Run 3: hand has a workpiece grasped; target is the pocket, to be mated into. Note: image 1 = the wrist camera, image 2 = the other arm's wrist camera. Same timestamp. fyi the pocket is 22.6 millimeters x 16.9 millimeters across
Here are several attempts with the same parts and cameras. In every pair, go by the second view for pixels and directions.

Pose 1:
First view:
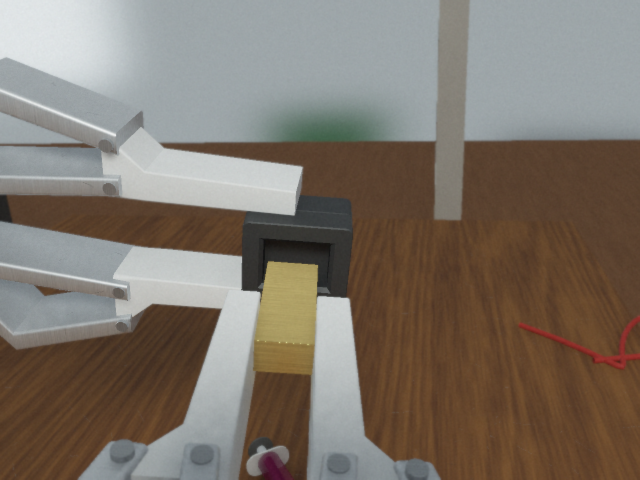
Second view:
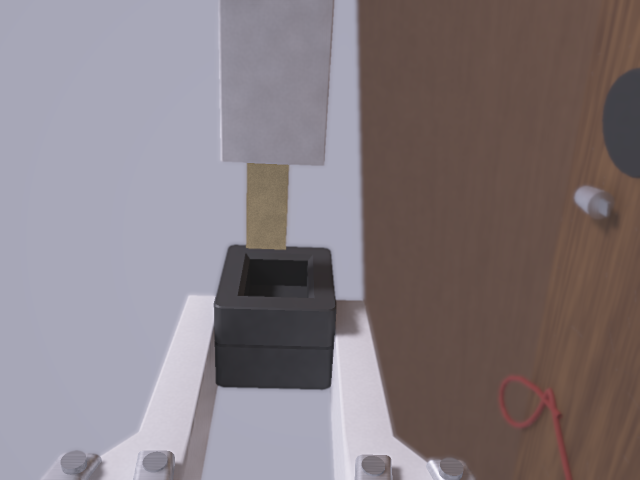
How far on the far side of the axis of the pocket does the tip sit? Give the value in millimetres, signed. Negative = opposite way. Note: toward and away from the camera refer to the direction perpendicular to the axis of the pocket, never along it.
-0.6

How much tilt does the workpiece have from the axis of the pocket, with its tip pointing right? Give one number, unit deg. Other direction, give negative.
0

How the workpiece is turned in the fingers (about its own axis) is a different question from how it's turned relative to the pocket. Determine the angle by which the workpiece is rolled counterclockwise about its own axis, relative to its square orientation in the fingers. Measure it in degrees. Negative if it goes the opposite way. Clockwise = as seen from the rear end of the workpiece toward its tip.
0

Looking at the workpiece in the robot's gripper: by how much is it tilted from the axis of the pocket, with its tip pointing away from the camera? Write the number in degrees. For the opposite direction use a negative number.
0

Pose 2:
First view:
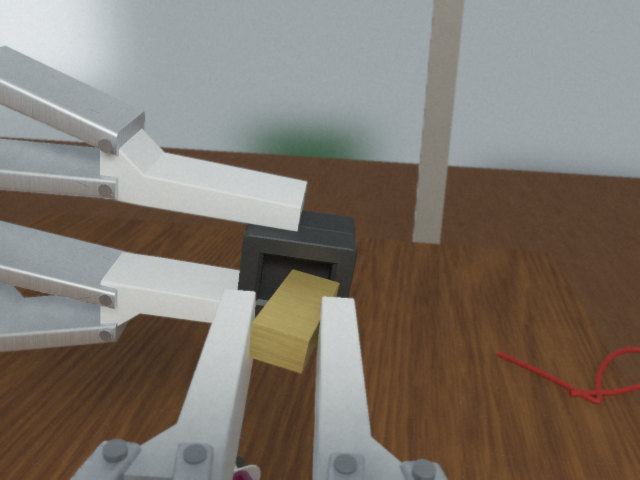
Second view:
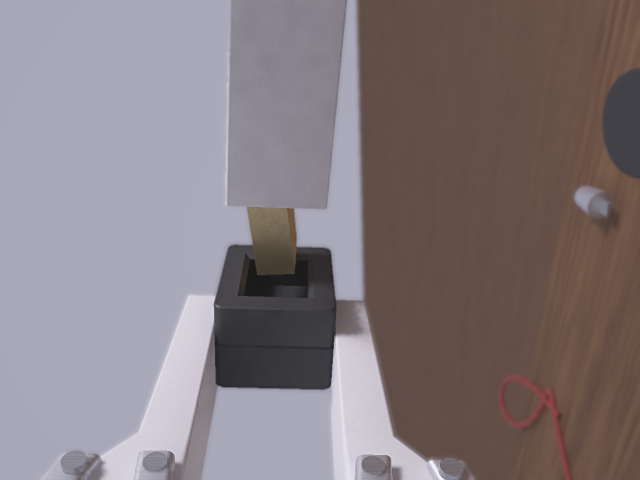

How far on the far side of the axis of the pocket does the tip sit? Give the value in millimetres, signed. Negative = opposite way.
6.0

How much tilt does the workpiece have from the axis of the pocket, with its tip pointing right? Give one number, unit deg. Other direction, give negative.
7

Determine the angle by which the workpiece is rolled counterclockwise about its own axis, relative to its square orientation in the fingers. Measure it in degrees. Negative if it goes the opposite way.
-8

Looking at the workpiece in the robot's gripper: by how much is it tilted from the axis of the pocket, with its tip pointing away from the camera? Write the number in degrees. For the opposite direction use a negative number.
13

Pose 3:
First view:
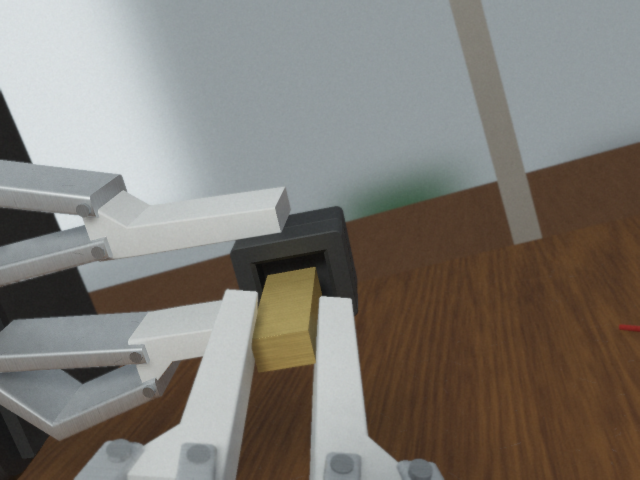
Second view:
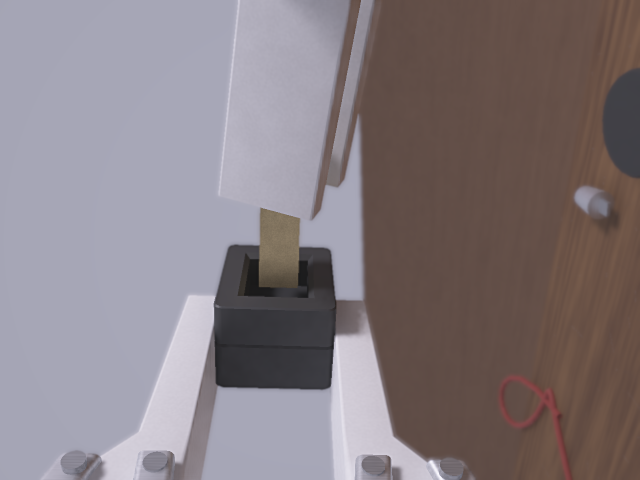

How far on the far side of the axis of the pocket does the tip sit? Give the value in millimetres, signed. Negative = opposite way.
0.0

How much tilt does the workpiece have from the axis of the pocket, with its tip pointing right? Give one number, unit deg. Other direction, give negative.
0

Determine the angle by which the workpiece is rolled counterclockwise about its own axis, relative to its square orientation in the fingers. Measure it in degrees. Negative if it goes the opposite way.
16

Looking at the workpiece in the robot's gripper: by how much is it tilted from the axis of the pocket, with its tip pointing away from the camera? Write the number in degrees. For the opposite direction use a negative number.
0
